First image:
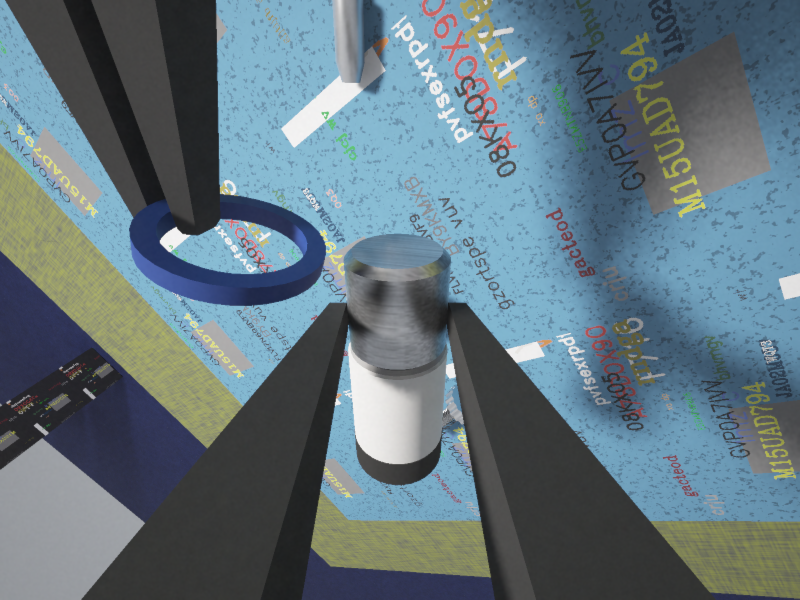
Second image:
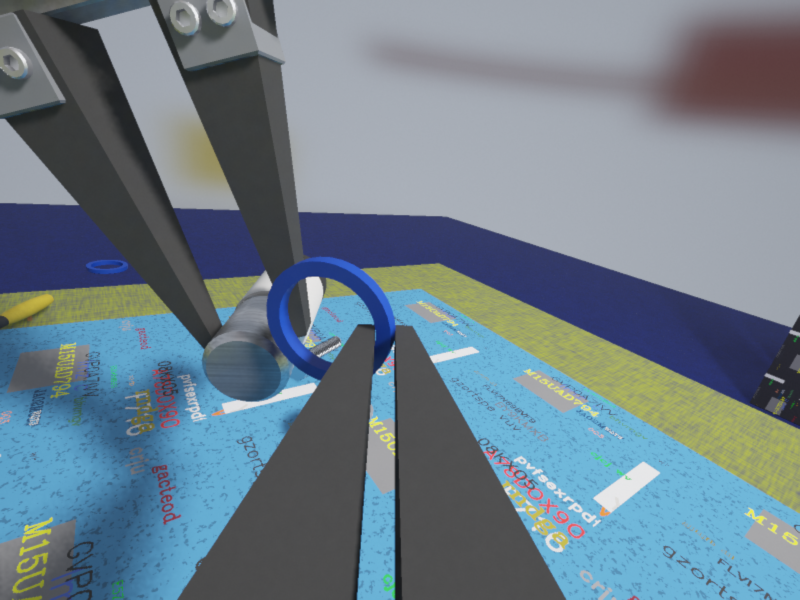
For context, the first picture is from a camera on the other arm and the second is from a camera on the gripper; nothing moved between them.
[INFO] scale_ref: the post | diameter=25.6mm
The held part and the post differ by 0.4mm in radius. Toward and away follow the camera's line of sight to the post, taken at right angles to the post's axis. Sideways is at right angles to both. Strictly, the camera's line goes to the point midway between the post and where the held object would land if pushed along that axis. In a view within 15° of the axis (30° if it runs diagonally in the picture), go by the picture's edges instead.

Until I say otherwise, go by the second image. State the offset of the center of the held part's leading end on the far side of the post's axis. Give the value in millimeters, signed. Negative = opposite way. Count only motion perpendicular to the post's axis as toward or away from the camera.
-30.9
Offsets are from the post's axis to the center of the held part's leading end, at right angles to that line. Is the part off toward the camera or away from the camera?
toward the camera
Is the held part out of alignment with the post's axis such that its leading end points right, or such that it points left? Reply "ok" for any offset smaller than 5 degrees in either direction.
right
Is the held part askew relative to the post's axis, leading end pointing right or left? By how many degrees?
right, 17 degrees
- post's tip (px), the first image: x=397, y=249
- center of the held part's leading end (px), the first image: x=236, y=252
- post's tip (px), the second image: x=243, y=372
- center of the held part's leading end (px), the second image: x=333, y=319
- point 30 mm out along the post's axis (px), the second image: x=197, y=452
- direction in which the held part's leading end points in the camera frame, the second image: [0.29, -0.38, 0.88]
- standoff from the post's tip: 5.3 mm
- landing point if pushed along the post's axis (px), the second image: x=335, y=310
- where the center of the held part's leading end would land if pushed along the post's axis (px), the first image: x=241, y=276
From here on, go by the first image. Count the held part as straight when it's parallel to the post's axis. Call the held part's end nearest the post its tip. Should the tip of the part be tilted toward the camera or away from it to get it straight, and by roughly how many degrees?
Toward the camera, 9°
